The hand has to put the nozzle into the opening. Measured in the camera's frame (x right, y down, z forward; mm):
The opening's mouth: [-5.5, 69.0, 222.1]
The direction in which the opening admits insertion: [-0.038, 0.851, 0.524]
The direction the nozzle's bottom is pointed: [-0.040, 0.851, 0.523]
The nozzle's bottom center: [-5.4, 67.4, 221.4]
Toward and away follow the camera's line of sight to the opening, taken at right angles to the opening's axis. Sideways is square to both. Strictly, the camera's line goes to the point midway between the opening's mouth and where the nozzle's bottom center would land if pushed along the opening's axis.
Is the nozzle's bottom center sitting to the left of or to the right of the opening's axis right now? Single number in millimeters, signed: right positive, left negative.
0.0

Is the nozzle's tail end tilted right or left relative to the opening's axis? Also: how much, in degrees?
0°

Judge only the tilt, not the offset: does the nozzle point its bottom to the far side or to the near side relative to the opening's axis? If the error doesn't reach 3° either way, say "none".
none
